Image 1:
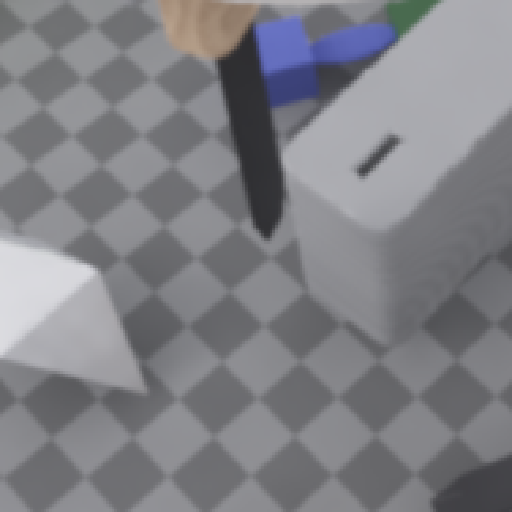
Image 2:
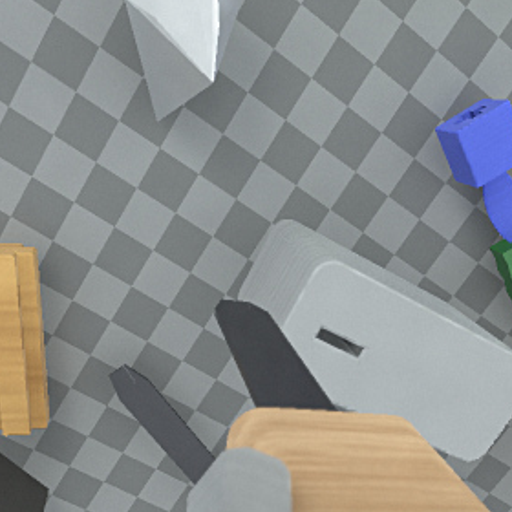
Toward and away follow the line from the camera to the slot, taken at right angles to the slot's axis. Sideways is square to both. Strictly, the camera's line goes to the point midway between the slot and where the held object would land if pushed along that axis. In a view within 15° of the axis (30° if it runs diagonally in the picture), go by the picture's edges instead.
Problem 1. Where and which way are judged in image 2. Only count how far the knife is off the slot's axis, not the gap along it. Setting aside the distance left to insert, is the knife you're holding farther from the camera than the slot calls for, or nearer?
Nearer
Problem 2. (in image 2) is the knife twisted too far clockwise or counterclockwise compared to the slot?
counterclockwise
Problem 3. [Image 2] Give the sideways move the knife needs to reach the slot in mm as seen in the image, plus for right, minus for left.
+15 mm
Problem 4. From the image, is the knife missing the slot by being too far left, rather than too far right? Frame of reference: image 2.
Yes
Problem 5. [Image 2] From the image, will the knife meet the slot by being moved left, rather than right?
No
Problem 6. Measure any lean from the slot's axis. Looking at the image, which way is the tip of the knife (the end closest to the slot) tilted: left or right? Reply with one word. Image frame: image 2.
left
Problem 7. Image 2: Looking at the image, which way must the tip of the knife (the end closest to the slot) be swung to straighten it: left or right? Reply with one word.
right
